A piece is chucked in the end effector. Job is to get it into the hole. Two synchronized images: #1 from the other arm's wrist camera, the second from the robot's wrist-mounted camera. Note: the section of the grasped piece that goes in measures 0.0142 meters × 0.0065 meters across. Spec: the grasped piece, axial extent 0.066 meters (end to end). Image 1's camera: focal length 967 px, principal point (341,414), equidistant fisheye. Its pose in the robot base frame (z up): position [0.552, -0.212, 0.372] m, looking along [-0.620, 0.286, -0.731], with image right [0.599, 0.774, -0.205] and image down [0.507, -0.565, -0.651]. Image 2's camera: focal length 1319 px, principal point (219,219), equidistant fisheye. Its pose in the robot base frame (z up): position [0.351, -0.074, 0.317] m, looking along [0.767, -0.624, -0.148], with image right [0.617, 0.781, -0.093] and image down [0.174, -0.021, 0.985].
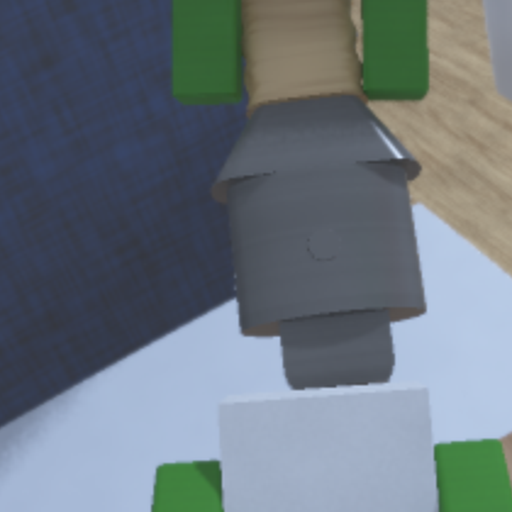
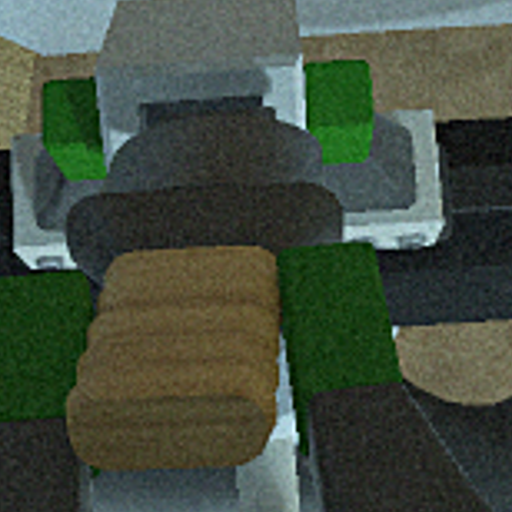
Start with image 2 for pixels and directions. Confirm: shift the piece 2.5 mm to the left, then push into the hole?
Not yet. Tilt the piece's tail end 3 degrees to the right, pivoting on its tip. Then make that move, and slide it straight in.
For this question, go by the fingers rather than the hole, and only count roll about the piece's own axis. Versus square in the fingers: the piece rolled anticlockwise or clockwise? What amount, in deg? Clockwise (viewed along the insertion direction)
0 degrees
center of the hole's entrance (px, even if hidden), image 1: (323,398)
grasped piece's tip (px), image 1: (342,389)
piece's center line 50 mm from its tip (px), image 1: (300,51)
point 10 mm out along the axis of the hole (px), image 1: (318,323)
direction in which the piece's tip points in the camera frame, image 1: [0.12, 0.98, -0.15]
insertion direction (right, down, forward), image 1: [0.07, 0.99, -0.15]
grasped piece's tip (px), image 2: (221,130)
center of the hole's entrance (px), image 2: (201,127)
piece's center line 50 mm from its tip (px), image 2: (185,332)
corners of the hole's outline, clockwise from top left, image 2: (137,103), (261,94), (265,151), (143,159)
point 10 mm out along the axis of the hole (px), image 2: (199,157)
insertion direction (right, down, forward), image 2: [0.02, -0.42, 0.91]
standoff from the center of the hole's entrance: 1.0 mm
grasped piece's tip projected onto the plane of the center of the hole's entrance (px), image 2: (221,127)
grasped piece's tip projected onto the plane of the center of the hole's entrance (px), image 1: (342,396)
